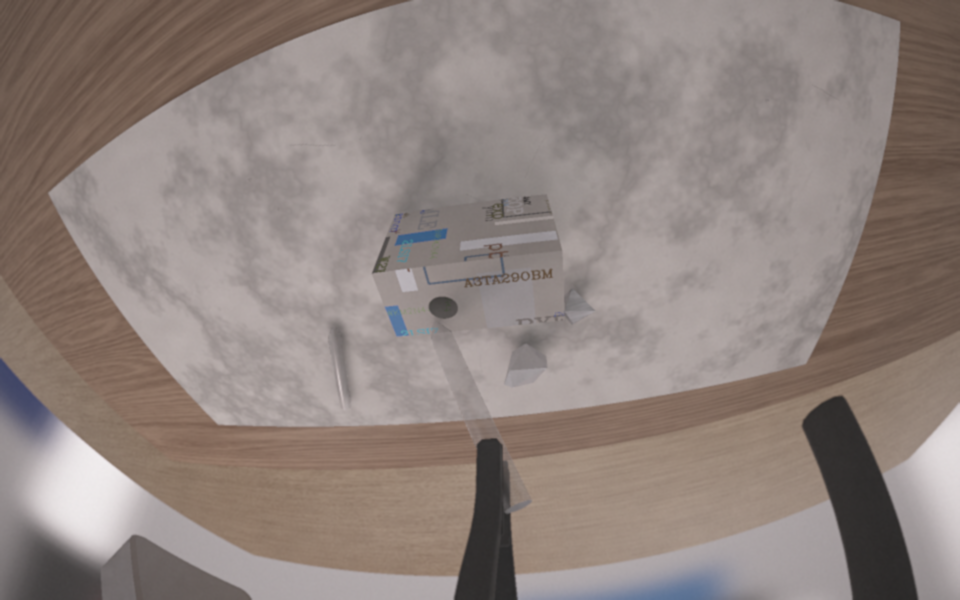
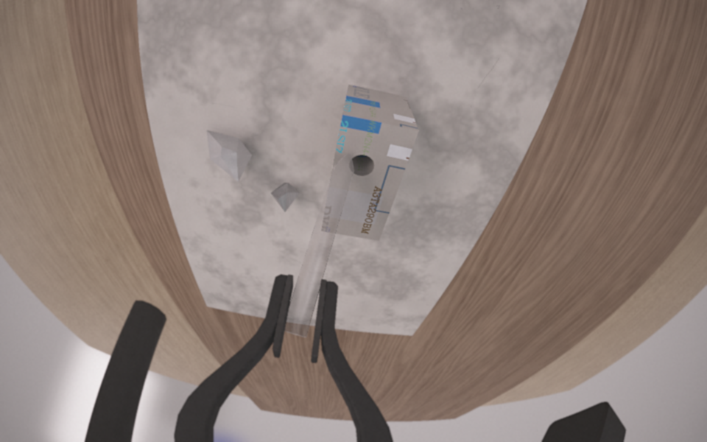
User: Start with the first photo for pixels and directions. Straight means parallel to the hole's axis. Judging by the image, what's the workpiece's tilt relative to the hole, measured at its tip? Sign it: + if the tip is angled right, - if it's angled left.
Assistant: -23.0°
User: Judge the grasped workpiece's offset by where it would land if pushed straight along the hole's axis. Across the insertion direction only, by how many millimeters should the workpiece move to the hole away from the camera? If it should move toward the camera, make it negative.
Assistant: -7.9 mm
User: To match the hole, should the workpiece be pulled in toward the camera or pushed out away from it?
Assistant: Pulled in
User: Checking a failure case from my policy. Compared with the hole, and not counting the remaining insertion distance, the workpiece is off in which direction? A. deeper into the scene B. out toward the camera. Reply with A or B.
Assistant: A
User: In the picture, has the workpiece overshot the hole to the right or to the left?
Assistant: It has overshot to the left.
